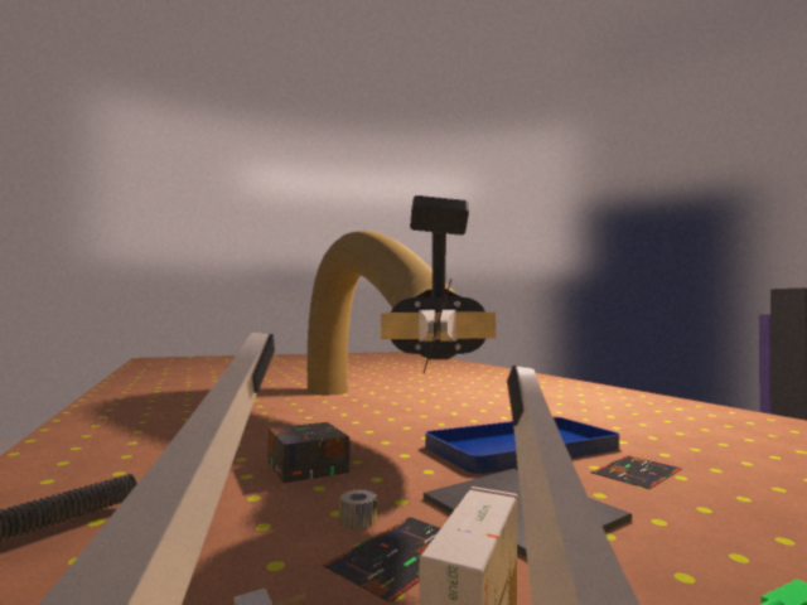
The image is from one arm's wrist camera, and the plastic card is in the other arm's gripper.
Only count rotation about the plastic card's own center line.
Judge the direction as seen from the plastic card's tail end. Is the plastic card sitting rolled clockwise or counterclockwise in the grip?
counterclockwise

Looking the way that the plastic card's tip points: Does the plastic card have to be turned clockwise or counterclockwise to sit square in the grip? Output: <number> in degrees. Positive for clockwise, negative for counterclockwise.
17
